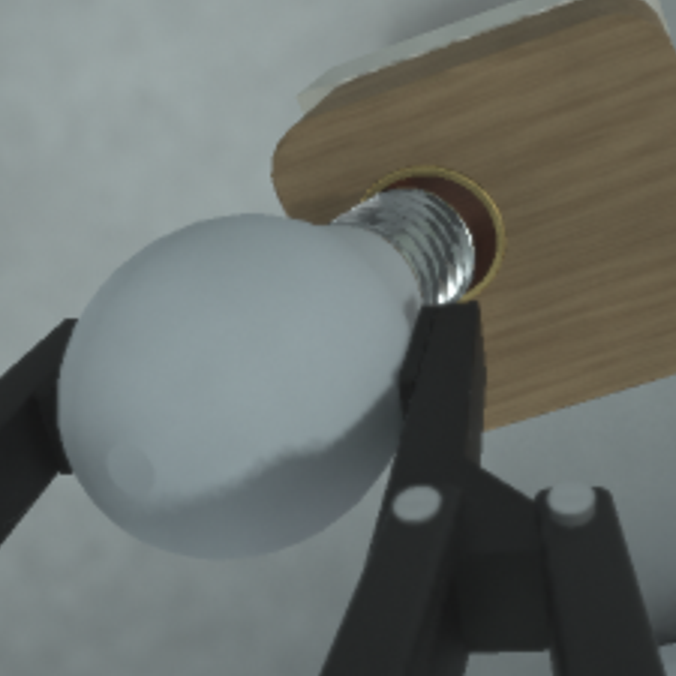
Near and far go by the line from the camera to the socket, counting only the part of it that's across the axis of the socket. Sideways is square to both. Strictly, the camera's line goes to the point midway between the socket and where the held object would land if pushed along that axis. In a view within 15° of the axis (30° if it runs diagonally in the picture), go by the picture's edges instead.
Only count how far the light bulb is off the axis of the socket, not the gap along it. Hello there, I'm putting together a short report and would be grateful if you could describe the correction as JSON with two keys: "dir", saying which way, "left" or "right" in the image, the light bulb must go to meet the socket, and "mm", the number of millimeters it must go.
{"dir": "right", "mm": 1.7}
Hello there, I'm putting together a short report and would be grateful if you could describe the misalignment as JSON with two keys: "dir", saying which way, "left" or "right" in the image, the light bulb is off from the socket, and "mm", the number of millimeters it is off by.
{"dir": "left", "mm": 1.7}
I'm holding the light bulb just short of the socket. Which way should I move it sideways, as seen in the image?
Right.
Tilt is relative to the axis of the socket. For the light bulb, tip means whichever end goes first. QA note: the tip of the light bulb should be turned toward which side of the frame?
Left
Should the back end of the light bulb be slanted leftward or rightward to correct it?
It should be slanted rightward.
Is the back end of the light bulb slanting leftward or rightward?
It slants leftward.
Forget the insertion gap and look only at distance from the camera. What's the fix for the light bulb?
Move it toward the camera.
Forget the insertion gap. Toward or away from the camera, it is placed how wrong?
Too far away from the camera
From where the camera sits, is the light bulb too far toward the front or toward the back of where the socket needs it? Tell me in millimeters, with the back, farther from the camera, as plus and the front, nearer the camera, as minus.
+1.3 mm
